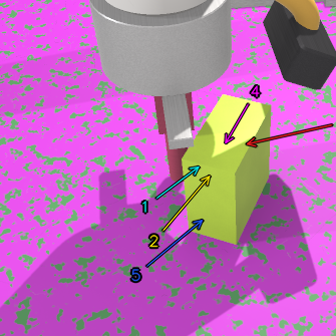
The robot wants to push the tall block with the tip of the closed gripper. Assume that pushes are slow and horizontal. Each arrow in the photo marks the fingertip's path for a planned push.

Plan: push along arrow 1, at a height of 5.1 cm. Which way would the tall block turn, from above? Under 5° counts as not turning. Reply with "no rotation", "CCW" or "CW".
no rotation
